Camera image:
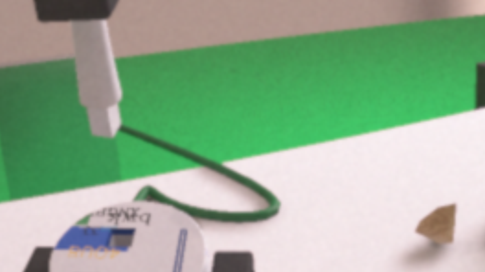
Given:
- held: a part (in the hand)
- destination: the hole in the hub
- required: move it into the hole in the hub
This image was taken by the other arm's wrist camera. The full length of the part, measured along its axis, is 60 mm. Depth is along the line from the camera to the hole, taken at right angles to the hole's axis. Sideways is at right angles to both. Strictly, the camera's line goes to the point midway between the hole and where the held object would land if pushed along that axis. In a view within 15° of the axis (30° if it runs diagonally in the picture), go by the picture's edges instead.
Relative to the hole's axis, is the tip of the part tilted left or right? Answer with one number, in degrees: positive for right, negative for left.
-1

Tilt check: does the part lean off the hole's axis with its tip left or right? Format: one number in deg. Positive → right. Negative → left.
-1

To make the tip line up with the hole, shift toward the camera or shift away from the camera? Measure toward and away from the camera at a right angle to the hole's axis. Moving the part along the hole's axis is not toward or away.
Toward

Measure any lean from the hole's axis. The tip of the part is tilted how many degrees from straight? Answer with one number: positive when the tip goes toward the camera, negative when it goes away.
-3°

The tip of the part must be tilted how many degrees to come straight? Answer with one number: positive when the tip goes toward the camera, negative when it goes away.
+3°

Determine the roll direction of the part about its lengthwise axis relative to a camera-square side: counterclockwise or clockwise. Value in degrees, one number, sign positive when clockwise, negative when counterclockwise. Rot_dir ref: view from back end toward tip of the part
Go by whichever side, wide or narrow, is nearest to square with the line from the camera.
29

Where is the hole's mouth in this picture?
(120, 237)

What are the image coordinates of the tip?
(106, 129)

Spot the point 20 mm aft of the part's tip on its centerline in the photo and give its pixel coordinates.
(92, 49)

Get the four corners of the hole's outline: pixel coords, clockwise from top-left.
(110, 227), (136, 228), (131, 247), (105, 246)

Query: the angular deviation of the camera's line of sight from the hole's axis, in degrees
46 degrees

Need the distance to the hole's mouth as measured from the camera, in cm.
13.4 cm

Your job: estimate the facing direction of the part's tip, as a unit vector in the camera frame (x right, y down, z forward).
[-0.03, 0.82, 0.57]

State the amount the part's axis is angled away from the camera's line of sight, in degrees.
52 degrees

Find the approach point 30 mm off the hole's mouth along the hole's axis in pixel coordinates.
(89, 113)

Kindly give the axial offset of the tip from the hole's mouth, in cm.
1.19 cm

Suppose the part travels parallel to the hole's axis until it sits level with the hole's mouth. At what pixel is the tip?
(116, 172)
